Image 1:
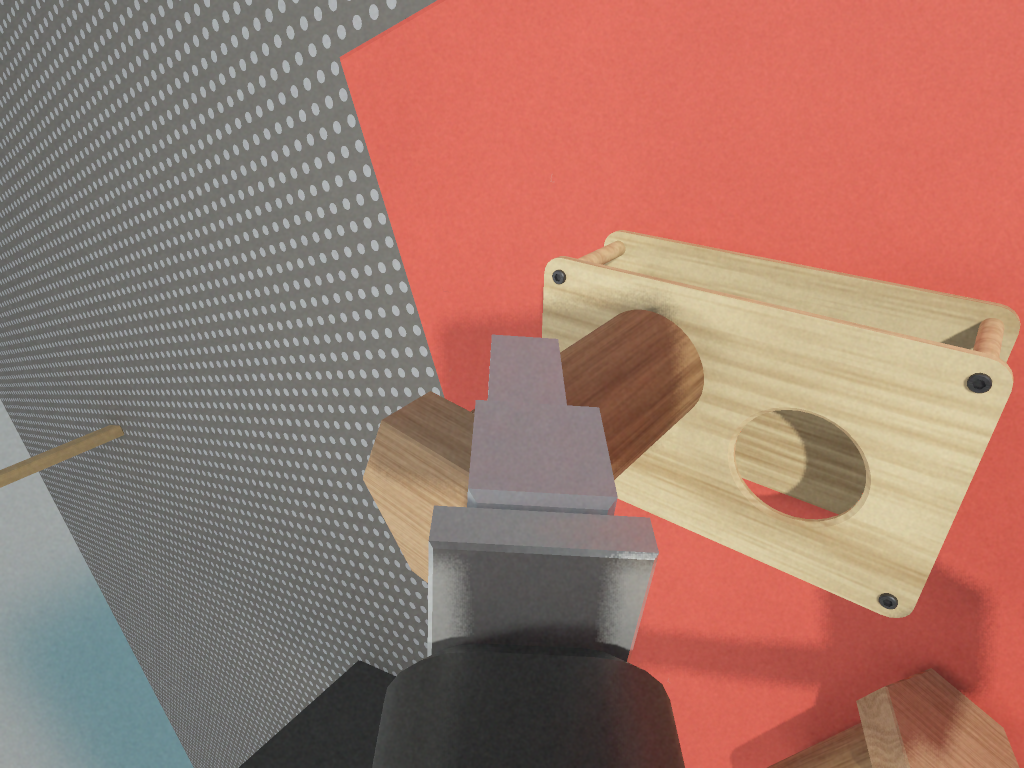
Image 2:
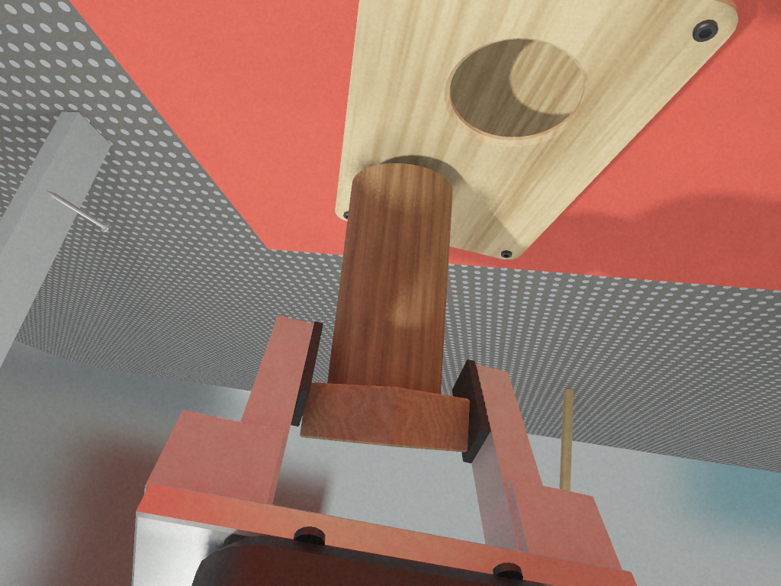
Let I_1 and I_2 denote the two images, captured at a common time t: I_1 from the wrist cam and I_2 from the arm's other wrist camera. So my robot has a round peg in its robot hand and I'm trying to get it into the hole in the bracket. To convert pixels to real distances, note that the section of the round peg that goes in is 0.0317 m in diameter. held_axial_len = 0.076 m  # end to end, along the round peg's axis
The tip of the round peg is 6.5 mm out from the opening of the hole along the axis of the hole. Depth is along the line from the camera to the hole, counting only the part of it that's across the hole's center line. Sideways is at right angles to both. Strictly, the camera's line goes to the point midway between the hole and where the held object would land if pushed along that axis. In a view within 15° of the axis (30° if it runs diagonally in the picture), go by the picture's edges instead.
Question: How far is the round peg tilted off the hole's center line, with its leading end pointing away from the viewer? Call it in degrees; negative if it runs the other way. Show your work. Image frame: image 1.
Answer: Leading end at [649, 365]
20 mm back along its center line: [605, 399]
If it were straight, that would be at [612, 394]
The difference has a component of 8.9 px away from the viewer
At about 3.23 px/mm, that's 8.9 / 3.23 = 2.8 mm
Its rear end leans asin(2.8 / 20) = 8° that way, so its leading end points toward the viewer
=> -8

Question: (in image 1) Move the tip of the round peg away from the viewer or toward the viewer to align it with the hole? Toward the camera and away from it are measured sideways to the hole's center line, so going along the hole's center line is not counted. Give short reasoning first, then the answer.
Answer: Image 1: leading end at [649, 365], hole at [794, 469]
Image 2: leading end at [402, 190], hole at [513, 99]
Let g be the gap along the axis, d the offset away from image 1's camera, and s the offset to the right in image 1
s ≈ -44.7 mm
In image 1 it looks -5.7 mm out along the axis: 0.55 g + 0.81 d + 0.19 s = -5.7
In image 2 it looks -31.2 mm across the axis (right is positive): 0.73 d + 0.68 s = -31.2
Solving: g = 6.7 mm, d = -1.1 mm
=> away

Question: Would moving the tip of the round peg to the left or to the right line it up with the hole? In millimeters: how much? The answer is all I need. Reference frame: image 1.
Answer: right, 44.7 mm

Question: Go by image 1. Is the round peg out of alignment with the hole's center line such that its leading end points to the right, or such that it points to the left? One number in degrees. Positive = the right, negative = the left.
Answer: +3
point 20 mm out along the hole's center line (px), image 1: [770, 509]
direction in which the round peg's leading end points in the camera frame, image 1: [0.67, -0.44, 0.60]
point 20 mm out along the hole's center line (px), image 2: [506, 164]
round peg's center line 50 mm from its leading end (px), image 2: [387, 347]
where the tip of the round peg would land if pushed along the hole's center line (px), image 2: [405, 173]
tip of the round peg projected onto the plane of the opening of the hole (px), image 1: [659, 356]

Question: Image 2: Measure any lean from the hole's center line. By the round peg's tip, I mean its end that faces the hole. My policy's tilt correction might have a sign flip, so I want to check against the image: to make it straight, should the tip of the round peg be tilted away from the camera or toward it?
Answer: The tip should be tilted away from the camera.

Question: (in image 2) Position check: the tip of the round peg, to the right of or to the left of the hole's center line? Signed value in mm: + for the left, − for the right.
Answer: +26.4

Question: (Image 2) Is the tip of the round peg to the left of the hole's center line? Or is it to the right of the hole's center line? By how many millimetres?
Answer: left, 26.4 mm
